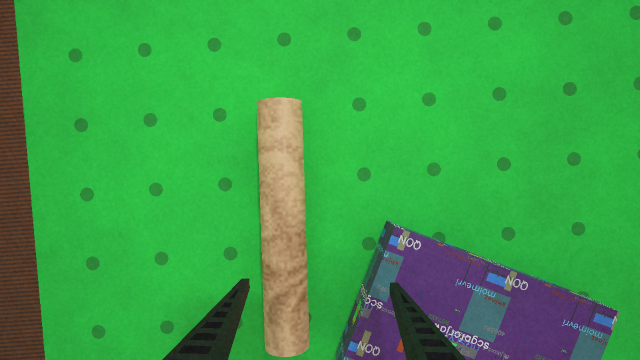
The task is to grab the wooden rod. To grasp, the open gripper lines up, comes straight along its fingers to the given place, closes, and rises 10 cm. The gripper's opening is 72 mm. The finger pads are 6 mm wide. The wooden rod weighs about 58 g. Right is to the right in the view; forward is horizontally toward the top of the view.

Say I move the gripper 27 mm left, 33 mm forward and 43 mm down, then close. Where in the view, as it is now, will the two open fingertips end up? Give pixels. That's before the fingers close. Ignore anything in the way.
[219, 211] and [333, 214]

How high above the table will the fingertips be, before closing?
14 mm

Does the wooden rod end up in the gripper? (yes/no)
yes

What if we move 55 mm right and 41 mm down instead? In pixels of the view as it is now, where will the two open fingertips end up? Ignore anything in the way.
[350, 263] and [466, 266]

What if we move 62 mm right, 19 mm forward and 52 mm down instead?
[359, 230] and [470, 233]
